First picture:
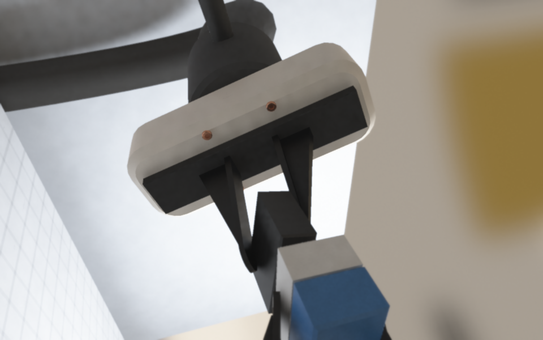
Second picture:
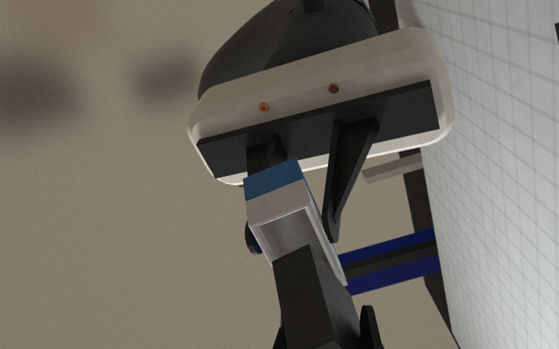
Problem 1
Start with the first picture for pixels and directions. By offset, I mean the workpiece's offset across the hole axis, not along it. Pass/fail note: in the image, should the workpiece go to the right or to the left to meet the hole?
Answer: To the right
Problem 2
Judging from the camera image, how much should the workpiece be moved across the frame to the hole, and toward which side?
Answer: 2.5 mm toward the right
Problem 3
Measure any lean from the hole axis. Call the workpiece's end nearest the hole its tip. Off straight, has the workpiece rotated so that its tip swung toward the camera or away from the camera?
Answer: Toward the camera
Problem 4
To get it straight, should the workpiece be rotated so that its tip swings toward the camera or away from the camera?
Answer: Away from the camera
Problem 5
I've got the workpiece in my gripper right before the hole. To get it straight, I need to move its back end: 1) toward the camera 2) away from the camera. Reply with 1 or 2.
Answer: 1
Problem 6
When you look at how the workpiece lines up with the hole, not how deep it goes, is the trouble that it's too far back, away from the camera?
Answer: Yes
